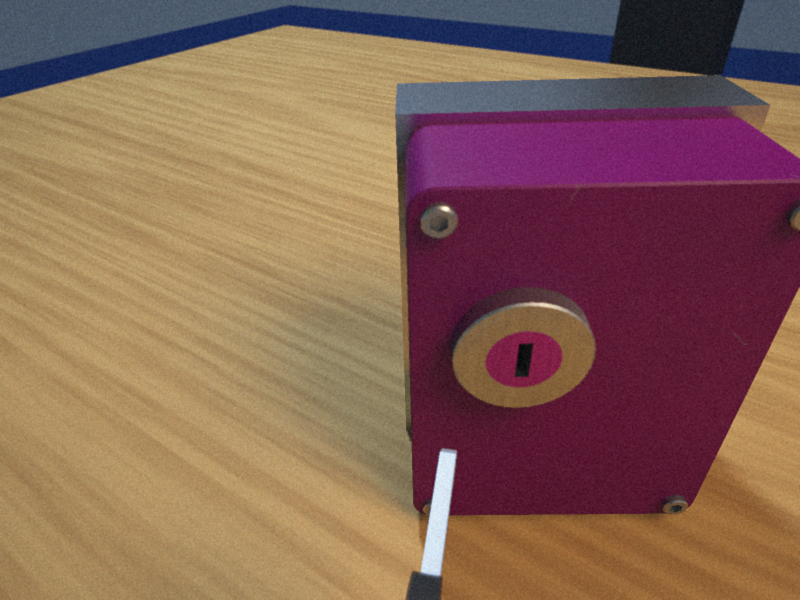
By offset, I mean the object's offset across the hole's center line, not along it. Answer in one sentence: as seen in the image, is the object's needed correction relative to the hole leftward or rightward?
Its needed correction is rightward.
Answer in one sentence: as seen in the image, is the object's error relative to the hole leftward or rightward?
Its error is leftward.
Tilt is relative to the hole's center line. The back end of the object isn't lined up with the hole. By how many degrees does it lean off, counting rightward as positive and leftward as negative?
-10°
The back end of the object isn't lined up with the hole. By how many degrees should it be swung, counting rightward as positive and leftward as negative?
+10°
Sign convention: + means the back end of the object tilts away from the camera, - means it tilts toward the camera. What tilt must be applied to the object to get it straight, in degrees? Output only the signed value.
+2
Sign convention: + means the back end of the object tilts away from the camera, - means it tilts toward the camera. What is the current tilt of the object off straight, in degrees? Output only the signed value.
-2
